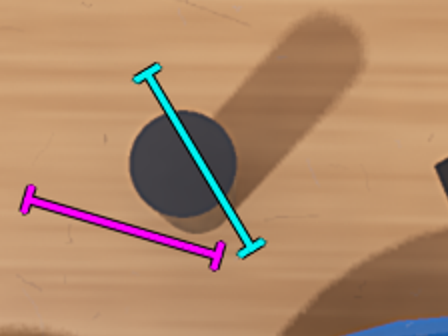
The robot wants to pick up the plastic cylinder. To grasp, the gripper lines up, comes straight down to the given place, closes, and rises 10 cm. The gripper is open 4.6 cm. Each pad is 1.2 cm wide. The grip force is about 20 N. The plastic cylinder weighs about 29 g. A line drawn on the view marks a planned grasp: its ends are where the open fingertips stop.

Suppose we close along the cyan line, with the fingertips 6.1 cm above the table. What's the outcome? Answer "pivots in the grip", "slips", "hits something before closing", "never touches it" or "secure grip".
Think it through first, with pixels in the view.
Open fingertips: [147, 73] and [251, 248]
Way in: clear.
The fingers overlap it by 2.4 cm from their tips.
Width at the pads: 2.2 cm
Once gripped, the pads press on it head-on.
Weight: about 29 g
Center of mass: [190, 181], 0.4 cm horizontally from the middle of where it's gripped
The pads can hold that.
Answer: secure grip
